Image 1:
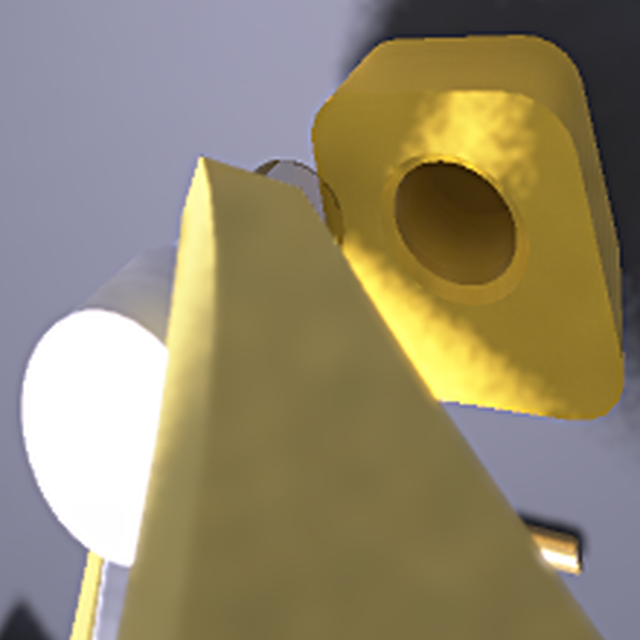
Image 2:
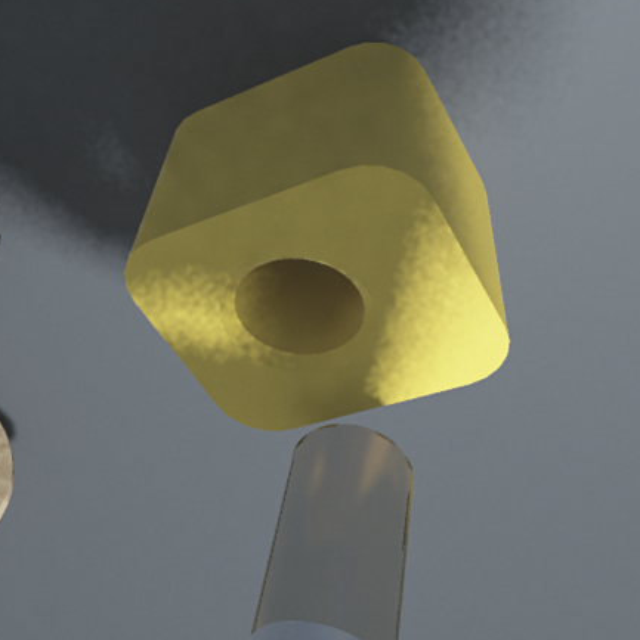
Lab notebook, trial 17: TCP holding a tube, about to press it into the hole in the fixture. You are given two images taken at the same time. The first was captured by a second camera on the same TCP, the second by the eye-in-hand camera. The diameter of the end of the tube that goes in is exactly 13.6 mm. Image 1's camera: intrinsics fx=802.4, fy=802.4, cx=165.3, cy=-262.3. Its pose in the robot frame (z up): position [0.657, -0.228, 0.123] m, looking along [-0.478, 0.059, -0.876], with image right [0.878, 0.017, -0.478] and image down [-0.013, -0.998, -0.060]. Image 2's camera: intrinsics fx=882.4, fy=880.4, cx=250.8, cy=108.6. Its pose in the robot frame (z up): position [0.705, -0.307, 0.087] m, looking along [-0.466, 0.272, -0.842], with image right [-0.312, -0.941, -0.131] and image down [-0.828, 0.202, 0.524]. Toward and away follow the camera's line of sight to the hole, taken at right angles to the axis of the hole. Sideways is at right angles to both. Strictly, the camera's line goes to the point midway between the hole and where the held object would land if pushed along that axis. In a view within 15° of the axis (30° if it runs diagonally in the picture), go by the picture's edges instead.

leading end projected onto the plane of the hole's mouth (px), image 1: (304, 200)
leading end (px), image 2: (353, 460)
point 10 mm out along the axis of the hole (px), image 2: (289, 391)
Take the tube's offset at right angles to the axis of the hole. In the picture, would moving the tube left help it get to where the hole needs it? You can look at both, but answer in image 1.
No
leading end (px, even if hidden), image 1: (292, 215)
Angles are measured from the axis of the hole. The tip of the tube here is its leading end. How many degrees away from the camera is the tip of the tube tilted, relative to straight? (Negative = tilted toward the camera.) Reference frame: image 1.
6°
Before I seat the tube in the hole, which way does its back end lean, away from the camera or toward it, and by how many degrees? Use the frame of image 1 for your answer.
Toward the camera, by 6 degrees.
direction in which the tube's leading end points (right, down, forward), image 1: [0.44, 0.16, 0.88]
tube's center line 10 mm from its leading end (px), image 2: (340, 542)
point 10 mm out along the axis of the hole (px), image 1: (436, 271)
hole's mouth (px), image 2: (297, 317)
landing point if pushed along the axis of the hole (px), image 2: (354, 428)
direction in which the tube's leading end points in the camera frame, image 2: [0.23, -0.51, 0.83]
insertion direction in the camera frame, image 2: [0.13, -0.52, 0.84]
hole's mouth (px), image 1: (451, 227)
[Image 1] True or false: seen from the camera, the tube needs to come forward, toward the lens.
True
